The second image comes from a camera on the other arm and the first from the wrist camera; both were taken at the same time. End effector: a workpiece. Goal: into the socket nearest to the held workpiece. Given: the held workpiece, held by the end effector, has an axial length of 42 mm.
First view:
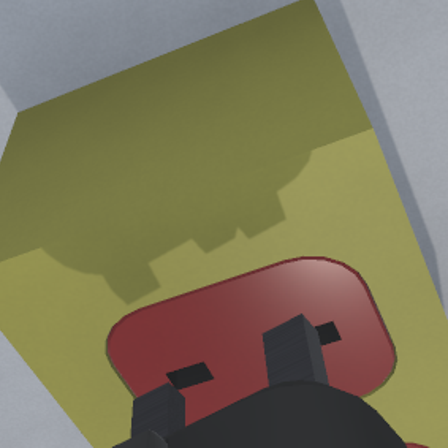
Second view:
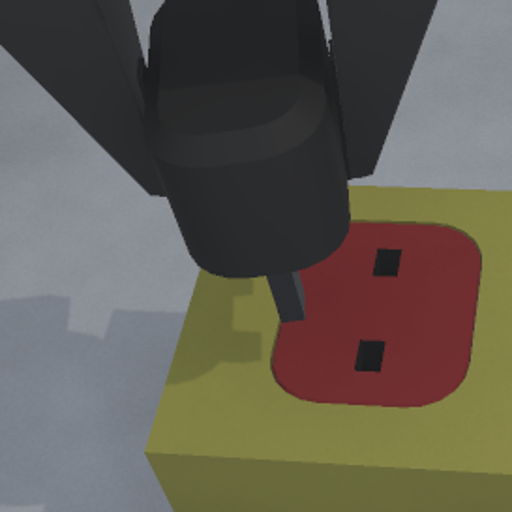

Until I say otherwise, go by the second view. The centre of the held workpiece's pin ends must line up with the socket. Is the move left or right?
right
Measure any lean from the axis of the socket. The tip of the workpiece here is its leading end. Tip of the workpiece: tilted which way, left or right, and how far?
2° to the right
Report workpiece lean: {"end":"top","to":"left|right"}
{"end":"top","to":"left"}
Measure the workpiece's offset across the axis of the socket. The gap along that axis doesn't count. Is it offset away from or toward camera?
Away
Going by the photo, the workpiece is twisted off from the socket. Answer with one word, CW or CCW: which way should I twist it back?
CW
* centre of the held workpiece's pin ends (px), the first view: (222, 363)
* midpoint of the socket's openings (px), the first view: (252, 356)
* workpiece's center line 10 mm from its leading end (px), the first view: (226, 431)
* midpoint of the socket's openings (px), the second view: (378, 307)
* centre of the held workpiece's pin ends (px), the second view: (291, 261)
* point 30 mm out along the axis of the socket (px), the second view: (358, 176)
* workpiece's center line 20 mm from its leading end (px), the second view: (264, 169)
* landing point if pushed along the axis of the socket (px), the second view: (302, 305)
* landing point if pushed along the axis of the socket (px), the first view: (217, 300)
